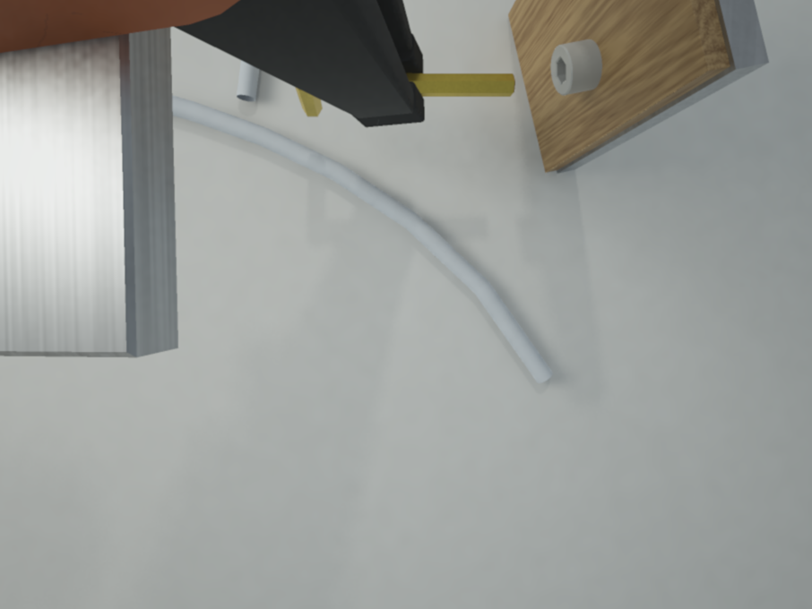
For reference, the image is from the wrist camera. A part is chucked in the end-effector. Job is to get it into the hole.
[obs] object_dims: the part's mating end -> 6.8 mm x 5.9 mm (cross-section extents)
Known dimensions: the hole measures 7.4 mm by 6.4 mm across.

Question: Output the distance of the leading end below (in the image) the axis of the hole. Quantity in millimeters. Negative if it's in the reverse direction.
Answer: 1.4

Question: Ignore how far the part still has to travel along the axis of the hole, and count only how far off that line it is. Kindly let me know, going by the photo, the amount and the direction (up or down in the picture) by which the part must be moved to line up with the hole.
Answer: Up, 1.4 mm

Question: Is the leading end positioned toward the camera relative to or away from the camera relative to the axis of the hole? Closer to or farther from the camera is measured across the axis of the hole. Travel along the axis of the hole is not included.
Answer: away

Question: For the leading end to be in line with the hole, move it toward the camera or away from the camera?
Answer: toward

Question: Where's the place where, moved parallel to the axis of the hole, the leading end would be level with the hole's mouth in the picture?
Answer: (550, 77)

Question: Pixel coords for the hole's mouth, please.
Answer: (560, 70)

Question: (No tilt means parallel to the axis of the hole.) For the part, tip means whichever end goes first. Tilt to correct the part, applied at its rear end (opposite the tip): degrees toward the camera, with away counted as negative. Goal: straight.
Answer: 3°

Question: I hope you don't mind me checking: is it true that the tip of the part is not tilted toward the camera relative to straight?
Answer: No

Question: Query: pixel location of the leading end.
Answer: (512, 85)

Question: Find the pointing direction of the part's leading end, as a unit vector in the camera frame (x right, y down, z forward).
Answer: [1.00, -0.03, 0.09]

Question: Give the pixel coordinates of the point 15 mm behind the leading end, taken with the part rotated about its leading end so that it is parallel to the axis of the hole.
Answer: (465, 94)

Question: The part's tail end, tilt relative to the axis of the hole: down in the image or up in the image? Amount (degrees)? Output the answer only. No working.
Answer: up, 11°

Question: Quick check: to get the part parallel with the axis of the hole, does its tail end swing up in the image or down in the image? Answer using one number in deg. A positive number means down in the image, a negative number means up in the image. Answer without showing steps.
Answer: 11
